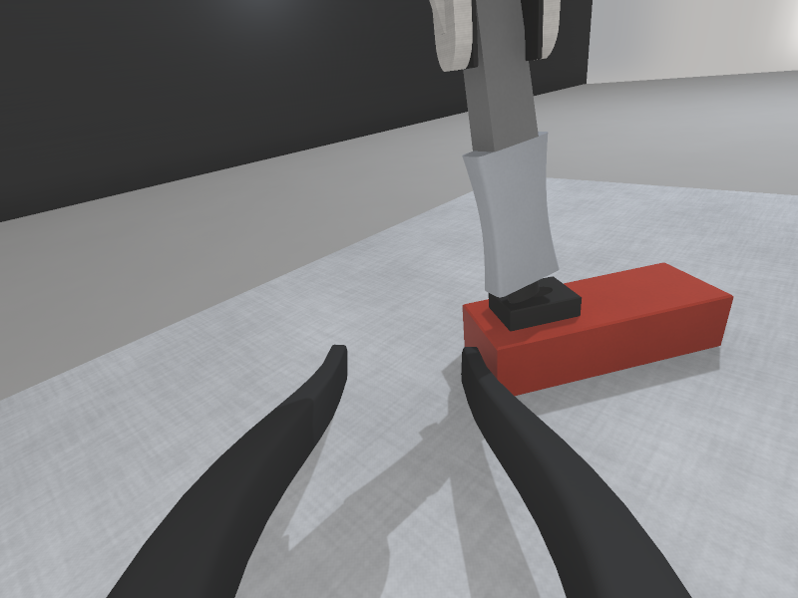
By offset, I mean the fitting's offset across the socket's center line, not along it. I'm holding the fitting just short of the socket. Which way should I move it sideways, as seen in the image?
Right.

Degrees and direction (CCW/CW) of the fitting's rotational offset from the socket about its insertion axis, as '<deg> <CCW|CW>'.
14 CCW

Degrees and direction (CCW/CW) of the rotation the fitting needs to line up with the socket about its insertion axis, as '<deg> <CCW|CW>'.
14 CW

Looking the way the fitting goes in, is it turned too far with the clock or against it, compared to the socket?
Against it

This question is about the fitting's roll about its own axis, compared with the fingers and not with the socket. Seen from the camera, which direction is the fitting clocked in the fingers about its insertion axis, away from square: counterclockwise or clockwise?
counterclockwise

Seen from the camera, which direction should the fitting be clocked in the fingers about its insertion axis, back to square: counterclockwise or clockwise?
clockwise

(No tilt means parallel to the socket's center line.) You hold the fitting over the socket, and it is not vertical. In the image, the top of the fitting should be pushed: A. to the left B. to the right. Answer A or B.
B

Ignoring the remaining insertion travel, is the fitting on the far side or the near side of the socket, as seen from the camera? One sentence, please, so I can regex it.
It is on the near side.

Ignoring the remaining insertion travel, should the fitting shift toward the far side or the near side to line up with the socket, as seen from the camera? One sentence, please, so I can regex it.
It should shift toward the far side.
